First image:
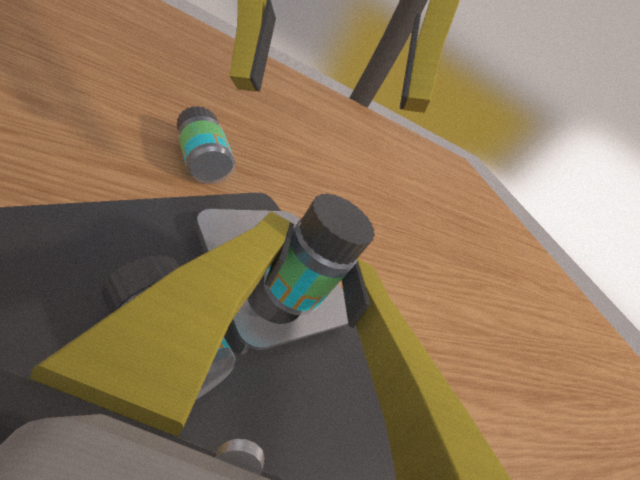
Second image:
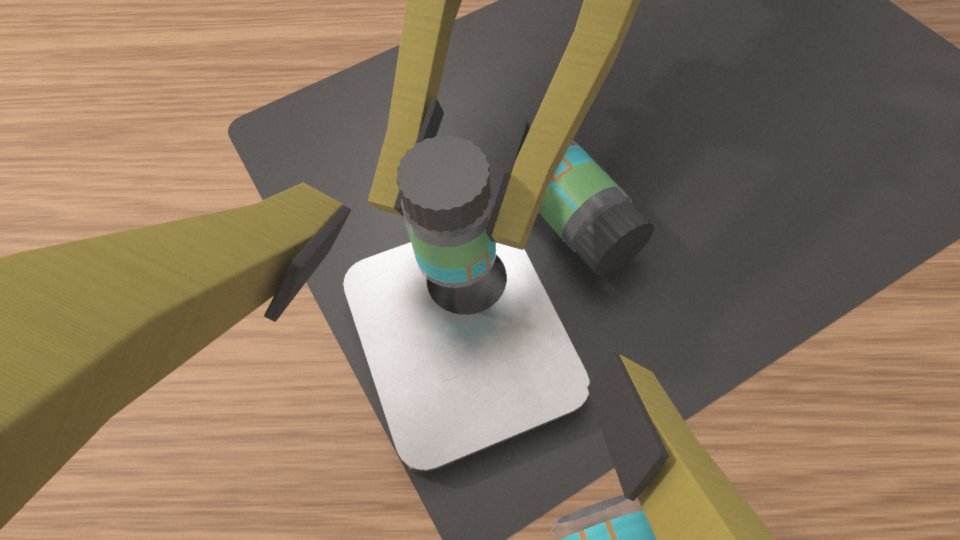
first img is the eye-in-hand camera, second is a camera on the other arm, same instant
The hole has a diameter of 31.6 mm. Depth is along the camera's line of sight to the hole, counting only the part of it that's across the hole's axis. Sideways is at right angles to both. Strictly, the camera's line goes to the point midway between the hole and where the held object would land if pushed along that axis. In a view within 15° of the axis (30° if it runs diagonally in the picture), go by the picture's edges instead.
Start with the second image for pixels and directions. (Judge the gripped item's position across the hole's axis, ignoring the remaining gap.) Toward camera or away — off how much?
4.2 mm away from the camera.

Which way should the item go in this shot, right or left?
It should go right.

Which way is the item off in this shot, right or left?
It's off to the left.
